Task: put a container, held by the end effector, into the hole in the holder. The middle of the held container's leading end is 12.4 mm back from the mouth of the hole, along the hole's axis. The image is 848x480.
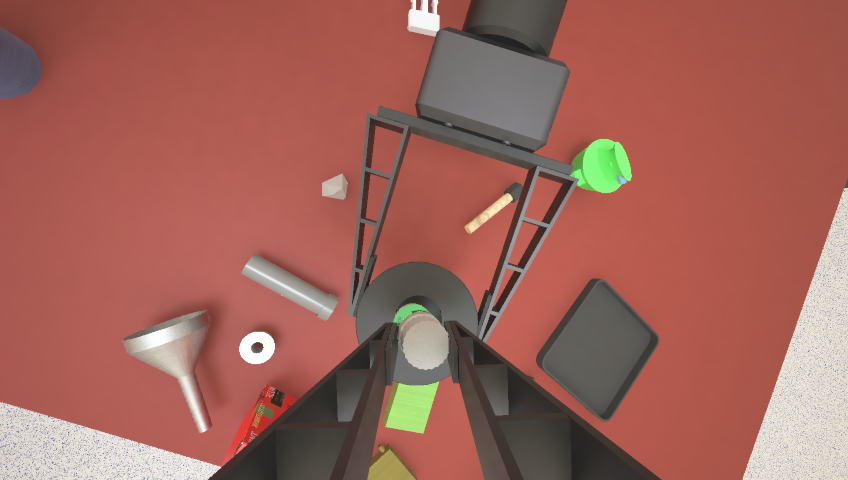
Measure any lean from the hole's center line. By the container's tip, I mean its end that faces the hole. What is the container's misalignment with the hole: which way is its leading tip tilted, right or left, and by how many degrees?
Left, 8 degrees
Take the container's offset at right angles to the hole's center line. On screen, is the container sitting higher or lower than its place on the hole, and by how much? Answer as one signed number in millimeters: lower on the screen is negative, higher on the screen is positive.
+0.9 mm
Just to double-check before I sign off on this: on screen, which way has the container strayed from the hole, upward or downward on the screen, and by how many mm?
Upward, 0.9 mm
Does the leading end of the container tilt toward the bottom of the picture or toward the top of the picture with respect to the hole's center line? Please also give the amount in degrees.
0°
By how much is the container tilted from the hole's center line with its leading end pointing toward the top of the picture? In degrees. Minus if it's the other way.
0
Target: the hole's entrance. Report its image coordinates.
(418,319)
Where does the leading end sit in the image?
(411,321)
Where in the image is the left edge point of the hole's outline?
(394,319)
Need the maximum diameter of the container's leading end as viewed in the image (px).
31 px
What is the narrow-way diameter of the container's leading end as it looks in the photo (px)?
30 px
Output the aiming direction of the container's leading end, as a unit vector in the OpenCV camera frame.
[-0.15, 0.05, 0.99]
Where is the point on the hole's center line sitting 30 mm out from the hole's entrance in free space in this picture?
(418,329)
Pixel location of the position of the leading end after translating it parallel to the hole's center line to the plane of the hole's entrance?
(412,318)
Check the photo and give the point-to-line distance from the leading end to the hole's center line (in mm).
3.7 mm
